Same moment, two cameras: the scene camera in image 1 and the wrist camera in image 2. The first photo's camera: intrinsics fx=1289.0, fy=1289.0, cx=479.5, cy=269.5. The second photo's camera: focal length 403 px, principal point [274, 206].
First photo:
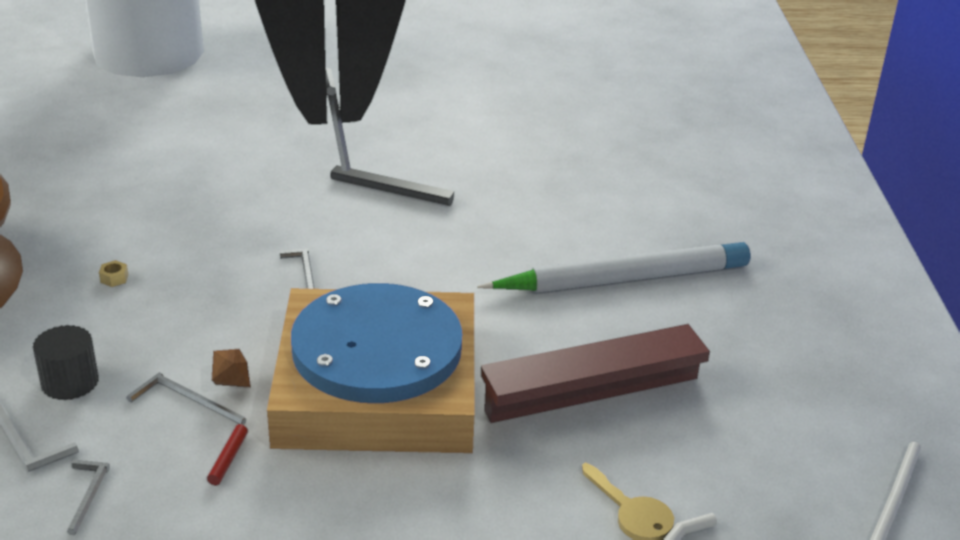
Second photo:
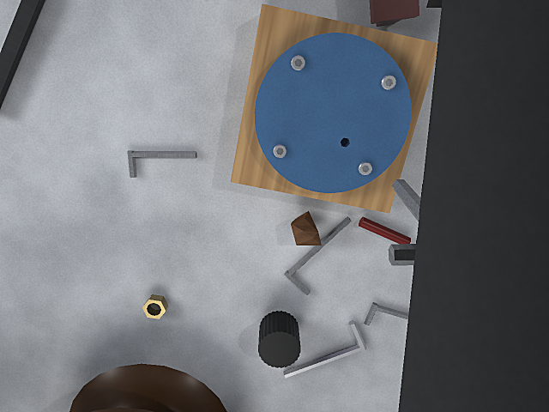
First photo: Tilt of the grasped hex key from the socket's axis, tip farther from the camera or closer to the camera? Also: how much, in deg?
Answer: Farther, 2.2°
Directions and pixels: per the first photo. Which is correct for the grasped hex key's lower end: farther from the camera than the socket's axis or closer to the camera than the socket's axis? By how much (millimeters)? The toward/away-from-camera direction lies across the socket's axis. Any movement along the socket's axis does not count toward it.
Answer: 0 mm
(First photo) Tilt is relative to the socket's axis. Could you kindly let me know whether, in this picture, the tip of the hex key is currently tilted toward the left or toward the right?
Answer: The tip is tilted toward the right.
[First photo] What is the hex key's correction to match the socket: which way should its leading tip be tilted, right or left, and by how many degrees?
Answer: Left, 7.8 degrees
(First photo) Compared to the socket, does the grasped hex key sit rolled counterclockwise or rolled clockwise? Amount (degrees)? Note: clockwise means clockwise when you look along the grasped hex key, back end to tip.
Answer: Can't tell exactly from this view: somewhere between 5.0° clockwise and 23.0° counterclockwise. A closer look or another angle would help.
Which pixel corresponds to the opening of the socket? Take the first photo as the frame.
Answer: [351, 344]
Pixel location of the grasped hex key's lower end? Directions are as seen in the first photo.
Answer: [346, 168]
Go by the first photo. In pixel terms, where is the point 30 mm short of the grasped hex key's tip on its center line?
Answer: [333, 104]
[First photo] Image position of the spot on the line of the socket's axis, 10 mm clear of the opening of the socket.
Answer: [351, 326]
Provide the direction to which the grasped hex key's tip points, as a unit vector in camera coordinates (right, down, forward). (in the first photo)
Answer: [0.10, 0.78, 0.61]
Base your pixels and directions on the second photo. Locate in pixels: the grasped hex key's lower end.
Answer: [398, 185]
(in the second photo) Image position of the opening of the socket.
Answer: [345, 142]
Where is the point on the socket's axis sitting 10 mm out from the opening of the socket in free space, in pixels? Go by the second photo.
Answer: [348, 145]
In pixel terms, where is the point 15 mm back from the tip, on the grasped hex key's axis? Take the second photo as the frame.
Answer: [417, 207]
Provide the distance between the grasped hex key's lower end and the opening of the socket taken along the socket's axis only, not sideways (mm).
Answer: 90 mm
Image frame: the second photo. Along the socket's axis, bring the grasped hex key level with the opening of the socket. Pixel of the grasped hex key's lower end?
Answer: [344, 142]
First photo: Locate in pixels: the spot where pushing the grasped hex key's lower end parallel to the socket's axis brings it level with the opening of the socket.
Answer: [351, 344]
